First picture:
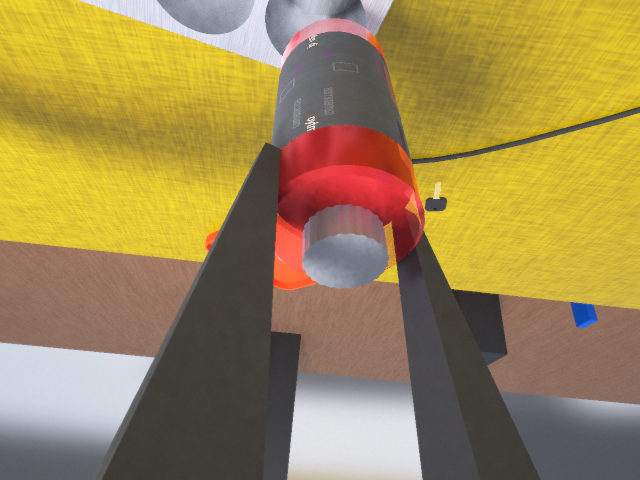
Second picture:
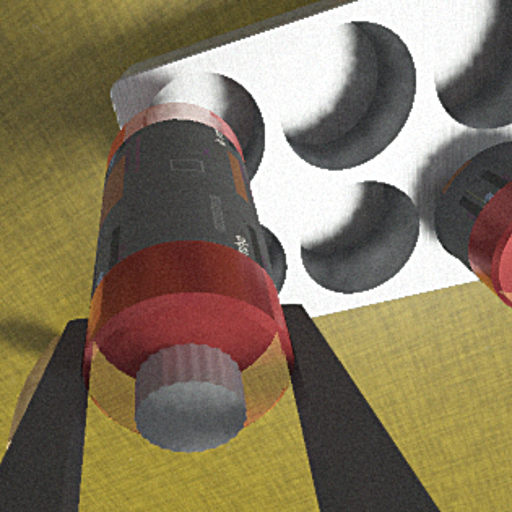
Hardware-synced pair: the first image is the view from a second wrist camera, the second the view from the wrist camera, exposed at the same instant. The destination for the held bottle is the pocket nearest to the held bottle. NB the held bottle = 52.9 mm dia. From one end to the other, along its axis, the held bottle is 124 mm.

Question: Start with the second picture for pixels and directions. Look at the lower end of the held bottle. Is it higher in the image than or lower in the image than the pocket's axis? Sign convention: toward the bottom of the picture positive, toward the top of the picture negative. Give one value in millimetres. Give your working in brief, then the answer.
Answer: Leading end at (174, 172), pocket at (202, 144)
Gap along the axis ≈ 32.7 mm
Pushed straight in, it lands at (176, 153)
Its miss has a component of 9.5 px toward the bottom of the picture
Scale that way ≈ 2.46 px/mm
Offset = 9.5 / 2.46 = 3.9 mm
Answer: +3.9
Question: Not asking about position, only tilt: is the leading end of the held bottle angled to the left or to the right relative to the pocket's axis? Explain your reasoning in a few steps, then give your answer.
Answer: Leading end at (174, 172)
50 mm back along its center line: (179, 243)
If it were straight, that would be at (171, 212)
The difference has a component of 8.4 px to the right
At about 3.12 px/mm, that's 8.4 / 3.12 = 2.7 mm
Its rear end leans asin(2.7 / 50) = 3° that way, so its leading end points to the left
Answer: Left
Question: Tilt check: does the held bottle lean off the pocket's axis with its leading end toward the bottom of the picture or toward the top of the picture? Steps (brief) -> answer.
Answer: Leading end at (174, 172)
50 mm back along its center line: (179, 243)
If it were straight, that would be at (171, 212)
The difference has a component of 32.7 px toward the bottom of the picture
At about 3.08 px/mm, that's 32.7 / 3.08 = 10.6 mm
Its rear end leans asin(10.6 / 50) = 12° that way, so its leading end points toward the top of the picture
Answer: Up
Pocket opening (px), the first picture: (315, 26)
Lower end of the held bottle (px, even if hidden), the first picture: (333, 72)
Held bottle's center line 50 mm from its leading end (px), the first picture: (336, 127)
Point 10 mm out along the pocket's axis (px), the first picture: (314, 37)
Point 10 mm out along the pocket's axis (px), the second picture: (202, 149)
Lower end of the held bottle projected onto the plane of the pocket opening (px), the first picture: (336, 33)
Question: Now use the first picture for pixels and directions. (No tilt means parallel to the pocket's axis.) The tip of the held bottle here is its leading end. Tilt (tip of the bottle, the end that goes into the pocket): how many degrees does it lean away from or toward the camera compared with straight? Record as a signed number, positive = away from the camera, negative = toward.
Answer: 12°
